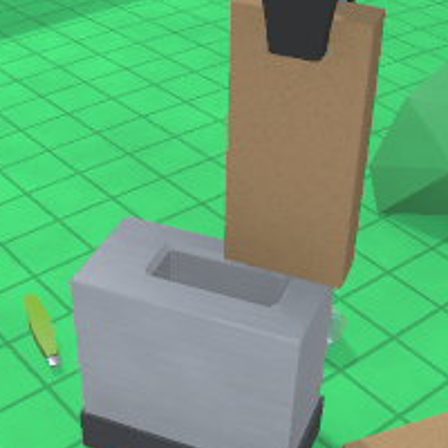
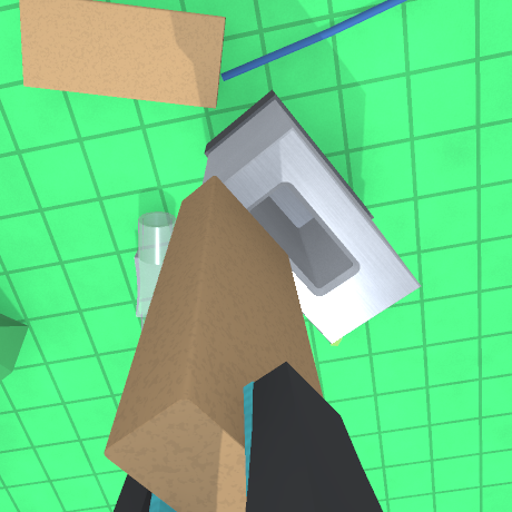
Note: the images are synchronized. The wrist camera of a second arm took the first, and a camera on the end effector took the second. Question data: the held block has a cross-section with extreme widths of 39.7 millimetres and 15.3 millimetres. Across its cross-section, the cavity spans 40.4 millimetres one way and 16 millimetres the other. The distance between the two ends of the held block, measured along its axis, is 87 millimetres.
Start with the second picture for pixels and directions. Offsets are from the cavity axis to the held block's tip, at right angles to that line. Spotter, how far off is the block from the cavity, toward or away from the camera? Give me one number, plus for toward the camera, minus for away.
+9 mm

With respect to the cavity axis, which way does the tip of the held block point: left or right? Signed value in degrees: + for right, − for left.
0.0

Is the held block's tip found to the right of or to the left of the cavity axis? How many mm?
left, 22 mm

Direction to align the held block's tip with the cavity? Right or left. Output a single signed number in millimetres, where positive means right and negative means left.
22
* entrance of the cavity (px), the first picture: (218, 272)
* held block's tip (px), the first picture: (288, 260)
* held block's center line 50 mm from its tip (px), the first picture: (299, 123)
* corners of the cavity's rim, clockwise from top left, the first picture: (170, 244), (287, 273), (270, 303), (149, 271)
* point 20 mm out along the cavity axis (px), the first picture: (220, 219)
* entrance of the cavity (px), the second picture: (303, 242)
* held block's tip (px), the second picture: (236, 230)
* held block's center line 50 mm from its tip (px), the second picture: (237, 329)
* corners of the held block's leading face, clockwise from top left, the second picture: (180, 202), (214, 174), (289, 256), (255, 281)
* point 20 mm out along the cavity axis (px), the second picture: (314, 273)
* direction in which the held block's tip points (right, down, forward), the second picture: [0.00, -0.33, 0.94]
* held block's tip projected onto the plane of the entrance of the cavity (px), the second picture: (236, 230)
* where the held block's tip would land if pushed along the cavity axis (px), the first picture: (288, 261)

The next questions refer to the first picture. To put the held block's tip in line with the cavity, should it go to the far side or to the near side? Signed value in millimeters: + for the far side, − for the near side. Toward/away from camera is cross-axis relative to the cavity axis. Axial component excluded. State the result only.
-8

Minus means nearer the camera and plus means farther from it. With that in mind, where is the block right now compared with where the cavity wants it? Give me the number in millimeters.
+8 mm
